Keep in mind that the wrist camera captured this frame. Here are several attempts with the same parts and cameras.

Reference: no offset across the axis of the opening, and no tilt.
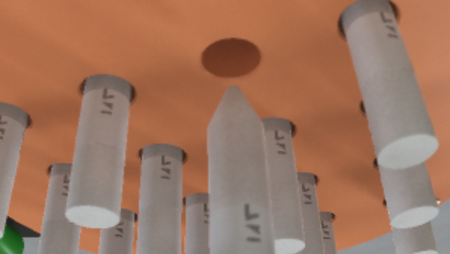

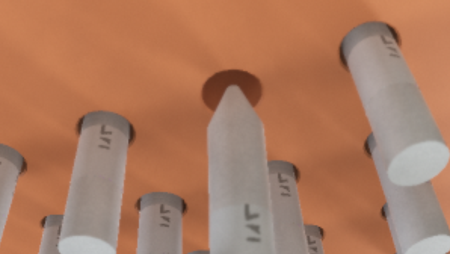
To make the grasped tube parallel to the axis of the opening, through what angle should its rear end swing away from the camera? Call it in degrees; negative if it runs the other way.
-11

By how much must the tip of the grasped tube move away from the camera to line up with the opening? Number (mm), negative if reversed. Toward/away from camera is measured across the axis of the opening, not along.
4.4

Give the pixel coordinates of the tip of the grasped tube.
(233, 89)

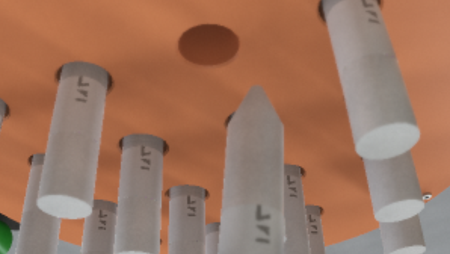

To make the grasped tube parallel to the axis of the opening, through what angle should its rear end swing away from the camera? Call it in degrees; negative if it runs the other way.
1

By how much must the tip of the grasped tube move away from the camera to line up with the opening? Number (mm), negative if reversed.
-6.8

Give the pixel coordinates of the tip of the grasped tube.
(256, 89)

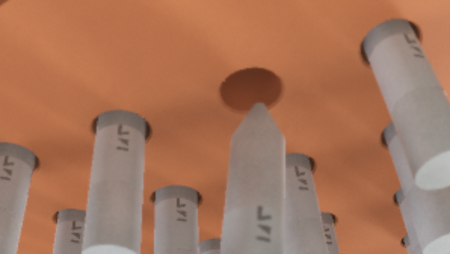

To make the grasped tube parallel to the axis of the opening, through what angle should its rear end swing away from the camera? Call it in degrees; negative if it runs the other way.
2

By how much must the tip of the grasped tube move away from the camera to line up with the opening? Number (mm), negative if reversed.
-6.5

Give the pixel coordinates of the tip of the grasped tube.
(259, 106)

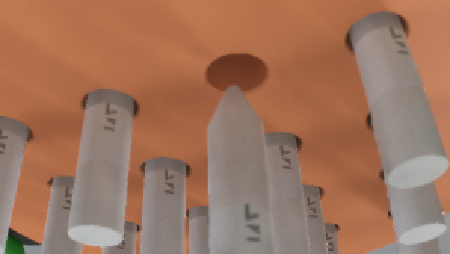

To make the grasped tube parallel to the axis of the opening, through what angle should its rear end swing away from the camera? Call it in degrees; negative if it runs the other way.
0

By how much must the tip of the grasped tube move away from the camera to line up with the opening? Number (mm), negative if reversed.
0.5

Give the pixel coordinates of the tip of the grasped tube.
(233, 89)

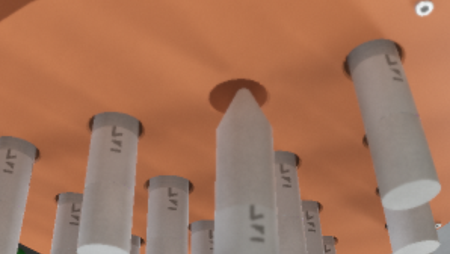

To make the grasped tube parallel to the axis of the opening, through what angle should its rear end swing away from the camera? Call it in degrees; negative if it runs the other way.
1

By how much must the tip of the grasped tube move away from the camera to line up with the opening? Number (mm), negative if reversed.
8.1

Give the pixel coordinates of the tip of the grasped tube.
(243, 92)

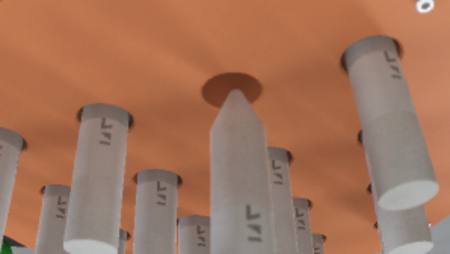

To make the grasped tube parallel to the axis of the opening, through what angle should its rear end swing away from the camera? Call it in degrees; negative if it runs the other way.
2

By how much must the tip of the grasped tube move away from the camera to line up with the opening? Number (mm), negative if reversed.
3.5

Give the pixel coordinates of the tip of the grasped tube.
(235, 93)

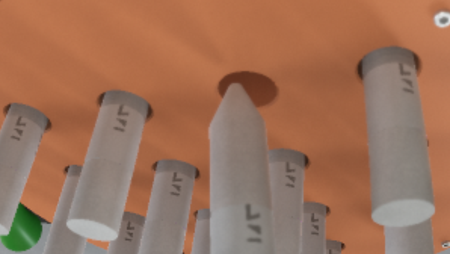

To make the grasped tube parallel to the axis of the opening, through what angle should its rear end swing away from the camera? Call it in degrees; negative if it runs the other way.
0

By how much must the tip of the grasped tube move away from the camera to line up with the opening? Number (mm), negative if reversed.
7.3

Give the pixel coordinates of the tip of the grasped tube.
(235, 87)
